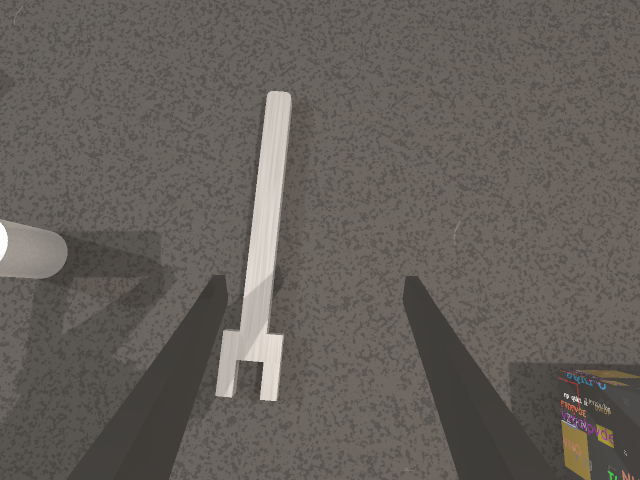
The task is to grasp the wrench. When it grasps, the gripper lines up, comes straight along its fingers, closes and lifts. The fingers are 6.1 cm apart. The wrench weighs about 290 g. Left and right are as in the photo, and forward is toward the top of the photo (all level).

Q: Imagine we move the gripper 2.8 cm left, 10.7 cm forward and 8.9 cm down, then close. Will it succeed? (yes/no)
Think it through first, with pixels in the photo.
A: Open fingertips: (224, 121) and (319, 122)
Their height above the table: 2.0 cm
Way in: clear.
Between the pads: nothing. They close 0.8 cm short of it.
Answer: no

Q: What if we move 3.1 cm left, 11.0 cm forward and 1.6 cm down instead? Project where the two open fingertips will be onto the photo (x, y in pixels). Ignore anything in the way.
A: (174, 32) and (314, 34)

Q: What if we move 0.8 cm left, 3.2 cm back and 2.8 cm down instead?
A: (221, 368) and (371, 368)

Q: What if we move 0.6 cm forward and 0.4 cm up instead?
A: (224, 266) and (406, 267)

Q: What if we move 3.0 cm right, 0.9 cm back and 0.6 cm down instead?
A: (313, 312) and (482, 313)
